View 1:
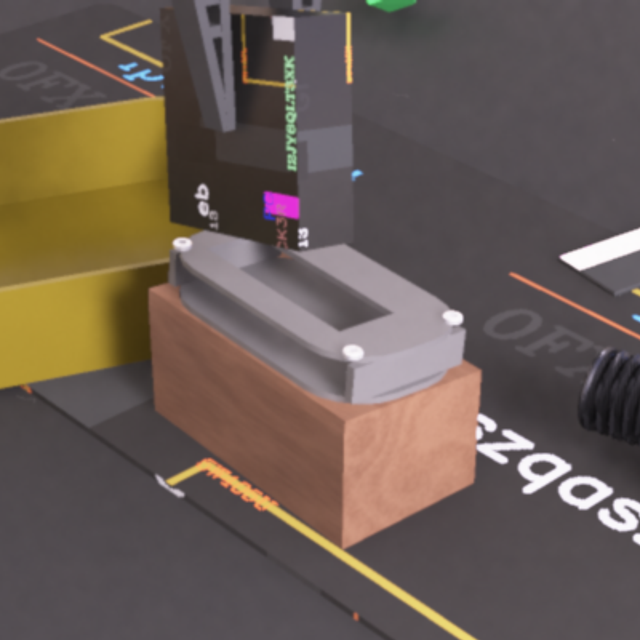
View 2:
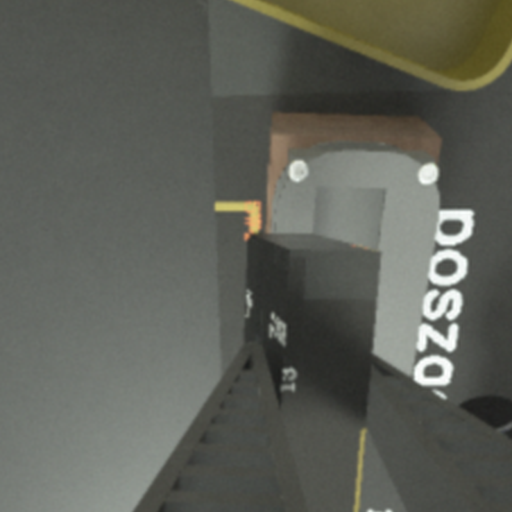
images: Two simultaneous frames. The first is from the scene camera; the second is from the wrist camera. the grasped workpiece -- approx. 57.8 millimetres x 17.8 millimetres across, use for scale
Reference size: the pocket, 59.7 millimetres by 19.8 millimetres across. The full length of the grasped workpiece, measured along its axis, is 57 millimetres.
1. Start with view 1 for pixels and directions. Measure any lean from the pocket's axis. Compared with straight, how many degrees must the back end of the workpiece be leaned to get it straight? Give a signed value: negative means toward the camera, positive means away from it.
-14°

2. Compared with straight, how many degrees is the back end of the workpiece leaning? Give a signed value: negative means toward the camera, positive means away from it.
+14°

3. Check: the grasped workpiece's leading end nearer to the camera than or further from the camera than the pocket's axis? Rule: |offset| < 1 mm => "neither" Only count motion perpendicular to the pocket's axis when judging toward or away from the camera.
Nearer

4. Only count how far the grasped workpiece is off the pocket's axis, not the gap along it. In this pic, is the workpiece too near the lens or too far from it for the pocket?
Too near

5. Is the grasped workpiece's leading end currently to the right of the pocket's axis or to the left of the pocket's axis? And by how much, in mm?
11.5 mm left

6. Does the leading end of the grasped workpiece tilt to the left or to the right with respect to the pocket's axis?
Right

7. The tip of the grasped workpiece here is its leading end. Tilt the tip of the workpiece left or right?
Left

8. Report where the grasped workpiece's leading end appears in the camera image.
(258,232)

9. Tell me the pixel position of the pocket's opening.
(298,279)

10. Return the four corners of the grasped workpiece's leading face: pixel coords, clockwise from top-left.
(170,222), (222,214), (353,242), (299,252)

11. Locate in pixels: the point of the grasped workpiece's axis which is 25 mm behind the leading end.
(255,137)

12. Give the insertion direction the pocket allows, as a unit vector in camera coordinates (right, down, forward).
[-0.07, 0.83, 0.55]

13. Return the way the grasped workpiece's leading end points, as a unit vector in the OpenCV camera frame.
[0.02, 0.95, 0.32]

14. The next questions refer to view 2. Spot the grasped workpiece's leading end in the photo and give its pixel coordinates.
(275,338)

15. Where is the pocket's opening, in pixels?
(340,286)

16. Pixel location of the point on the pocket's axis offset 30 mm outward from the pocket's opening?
(357,328)

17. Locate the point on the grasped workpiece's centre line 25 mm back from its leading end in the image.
(293,359)

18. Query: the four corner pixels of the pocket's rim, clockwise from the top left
(316,186), (386,188), (361,373), (299,372)

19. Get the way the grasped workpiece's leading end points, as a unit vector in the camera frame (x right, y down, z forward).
[-0.09, -0.25, 0.97]

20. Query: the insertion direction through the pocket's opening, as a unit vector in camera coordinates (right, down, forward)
[0.01, -0.48, 0.88]

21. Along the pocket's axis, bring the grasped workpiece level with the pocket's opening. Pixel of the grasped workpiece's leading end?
(270,306)

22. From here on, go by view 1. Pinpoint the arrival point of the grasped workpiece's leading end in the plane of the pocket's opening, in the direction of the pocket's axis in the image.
(254,308)
